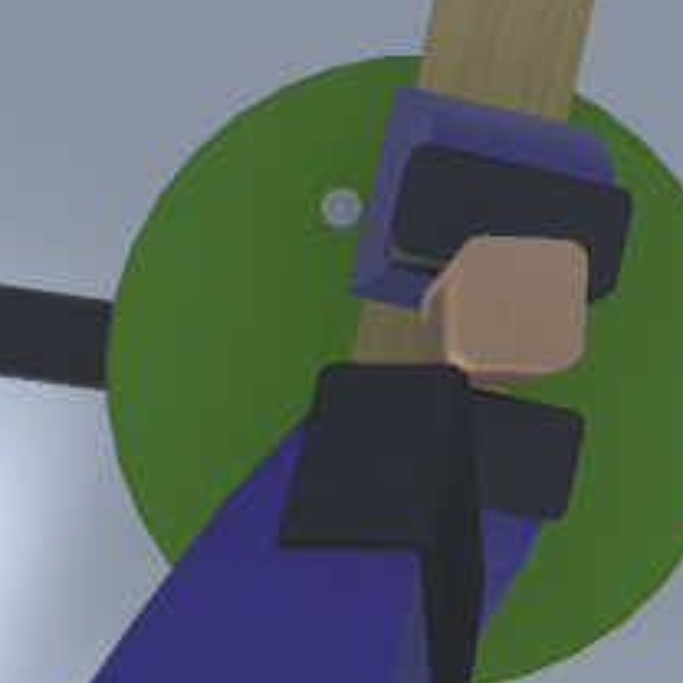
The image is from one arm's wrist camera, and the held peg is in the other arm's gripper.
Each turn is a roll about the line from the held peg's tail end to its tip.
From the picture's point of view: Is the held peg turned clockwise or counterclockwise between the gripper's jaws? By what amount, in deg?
10° counterclockwise
